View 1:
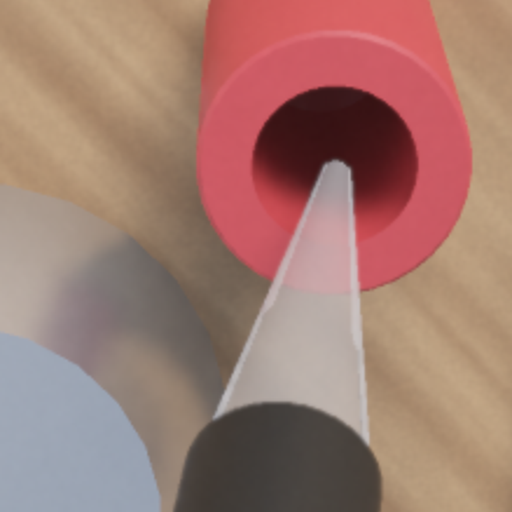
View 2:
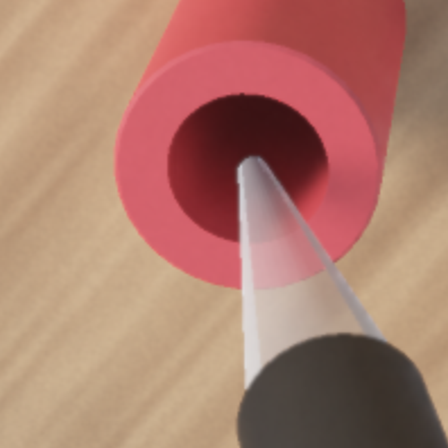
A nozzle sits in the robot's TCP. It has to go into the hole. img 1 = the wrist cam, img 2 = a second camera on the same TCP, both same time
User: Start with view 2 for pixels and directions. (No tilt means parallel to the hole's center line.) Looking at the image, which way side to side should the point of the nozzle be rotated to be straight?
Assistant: Right
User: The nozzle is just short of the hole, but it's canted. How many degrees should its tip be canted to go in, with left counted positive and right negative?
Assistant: -15°
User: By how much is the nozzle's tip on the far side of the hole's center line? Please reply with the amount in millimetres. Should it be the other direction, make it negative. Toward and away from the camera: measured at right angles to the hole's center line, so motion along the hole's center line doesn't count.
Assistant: 0
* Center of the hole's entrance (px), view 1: [335, 166]
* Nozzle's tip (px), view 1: [336, 173]
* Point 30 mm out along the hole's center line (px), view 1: [349, 293]
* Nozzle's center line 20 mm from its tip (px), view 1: [313, 308]
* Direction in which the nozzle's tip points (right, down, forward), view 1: [0.06, -0.54, 0.84]
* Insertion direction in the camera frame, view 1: [-0.07, -0.34, 0.94]
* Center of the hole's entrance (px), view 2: [248, 169]
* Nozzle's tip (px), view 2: [252, 169]
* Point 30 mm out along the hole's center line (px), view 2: [203, 310]
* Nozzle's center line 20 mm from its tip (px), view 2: [288, 277]
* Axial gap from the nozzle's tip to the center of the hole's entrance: 0 mm
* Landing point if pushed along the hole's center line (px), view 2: [253, 167]
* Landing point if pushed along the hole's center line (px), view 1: [336, 172]
